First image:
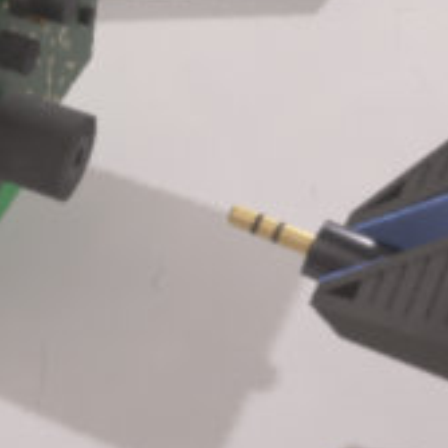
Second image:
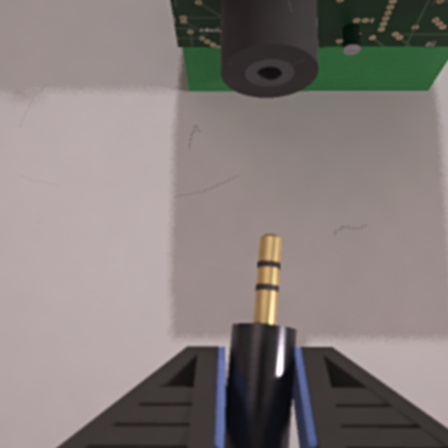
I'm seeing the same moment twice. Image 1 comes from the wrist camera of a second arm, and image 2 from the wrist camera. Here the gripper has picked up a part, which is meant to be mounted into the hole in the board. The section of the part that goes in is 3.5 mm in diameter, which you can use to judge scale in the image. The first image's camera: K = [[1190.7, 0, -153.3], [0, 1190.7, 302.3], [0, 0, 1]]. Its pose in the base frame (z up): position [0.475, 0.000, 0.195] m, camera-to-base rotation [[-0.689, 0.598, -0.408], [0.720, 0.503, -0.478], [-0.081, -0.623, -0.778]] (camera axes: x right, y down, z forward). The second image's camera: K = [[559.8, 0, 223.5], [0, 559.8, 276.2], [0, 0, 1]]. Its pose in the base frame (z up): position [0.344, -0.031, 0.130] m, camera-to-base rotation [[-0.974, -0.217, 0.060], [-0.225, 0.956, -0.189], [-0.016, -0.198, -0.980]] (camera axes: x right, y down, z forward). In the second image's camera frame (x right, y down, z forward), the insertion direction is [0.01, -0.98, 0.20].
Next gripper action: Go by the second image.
Tilt the part's tail end 5° right, pivoting on its leading end. Move the part 0.6 mm towards the camera. Then guide it straight in.
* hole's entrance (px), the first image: (77,158)
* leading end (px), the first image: (230,213)
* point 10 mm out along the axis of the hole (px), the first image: (133,177)
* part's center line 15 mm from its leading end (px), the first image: (320,249)
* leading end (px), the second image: (271,236)
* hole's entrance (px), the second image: (269,73)
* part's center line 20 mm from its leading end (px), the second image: (261,368)
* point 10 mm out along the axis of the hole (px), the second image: (269,131)
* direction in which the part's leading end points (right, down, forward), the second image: [0.09, -0.98, 0.19]
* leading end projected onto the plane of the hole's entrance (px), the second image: (269,75)
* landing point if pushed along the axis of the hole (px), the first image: (77,161)
